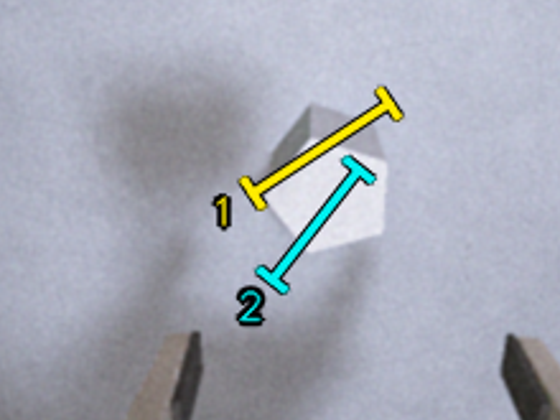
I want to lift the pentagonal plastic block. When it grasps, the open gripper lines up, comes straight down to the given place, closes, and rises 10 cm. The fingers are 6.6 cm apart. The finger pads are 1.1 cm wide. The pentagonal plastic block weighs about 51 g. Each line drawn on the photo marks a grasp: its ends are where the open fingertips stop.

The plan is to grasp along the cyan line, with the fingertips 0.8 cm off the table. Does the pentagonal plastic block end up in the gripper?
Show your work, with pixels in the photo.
Open fingertips: [272, 279] and [358, 169]
Way in: a finger hits the pentagonal plastic block at [355, 201].
Answer: No
